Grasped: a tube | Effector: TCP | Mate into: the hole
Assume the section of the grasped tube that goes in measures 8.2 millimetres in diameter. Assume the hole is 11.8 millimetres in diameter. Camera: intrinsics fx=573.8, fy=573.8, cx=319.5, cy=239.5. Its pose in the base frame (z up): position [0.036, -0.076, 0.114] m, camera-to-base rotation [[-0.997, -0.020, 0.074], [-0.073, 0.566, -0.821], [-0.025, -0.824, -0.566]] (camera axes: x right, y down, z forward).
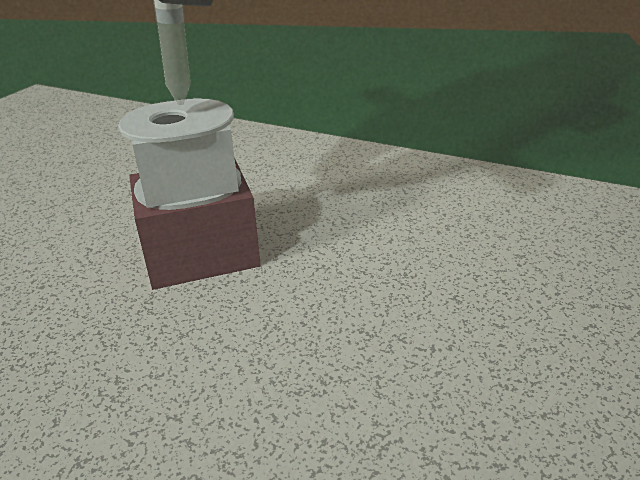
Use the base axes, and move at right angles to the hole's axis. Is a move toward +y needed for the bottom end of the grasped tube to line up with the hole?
yes
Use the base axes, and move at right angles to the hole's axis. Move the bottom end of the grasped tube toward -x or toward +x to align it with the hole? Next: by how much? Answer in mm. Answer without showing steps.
+x, 4.4 mm
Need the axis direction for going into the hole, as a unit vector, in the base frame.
[0.00, 0.00, -1.00]
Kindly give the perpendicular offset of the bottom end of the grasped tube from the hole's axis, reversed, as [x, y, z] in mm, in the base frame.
[4.4, 2.2, 0.0]
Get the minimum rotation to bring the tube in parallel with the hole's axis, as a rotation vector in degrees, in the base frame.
[3, 4, 0]
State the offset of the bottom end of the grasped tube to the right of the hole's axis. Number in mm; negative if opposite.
4.9
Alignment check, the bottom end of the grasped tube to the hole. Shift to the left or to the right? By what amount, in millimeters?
left, 4.9 mm
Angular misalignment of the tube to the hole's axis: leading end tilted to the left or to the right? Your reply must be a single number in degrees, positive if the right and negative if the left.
-2
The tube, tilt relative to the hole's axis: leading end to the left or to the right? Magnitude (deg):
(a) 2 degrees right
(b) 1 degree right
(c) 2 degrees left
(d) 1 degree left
c
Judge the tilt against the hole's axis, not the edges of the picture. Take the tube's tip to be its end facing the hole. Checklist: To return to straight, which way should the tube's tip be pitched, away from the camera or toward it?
The tip should be pitched 4° toward the camera.
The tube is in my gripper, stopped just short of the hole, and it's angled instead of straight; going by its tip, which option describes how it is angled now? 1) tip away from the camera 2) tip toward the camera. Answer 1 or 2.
1
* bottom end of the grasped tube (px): (180, 104)
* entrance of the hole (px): (168, 116)
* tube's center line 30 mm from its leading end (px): (169, 13)
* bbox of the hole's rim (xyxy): [150, 110, 185, 123]
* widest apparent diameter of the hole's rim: 35 px
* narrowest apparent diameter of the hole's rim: 13 px
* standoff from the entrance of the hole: 3.7 mm
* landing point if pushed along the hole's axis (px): (182, 114)
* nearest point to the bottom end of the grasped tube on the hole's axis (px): (166, 106)
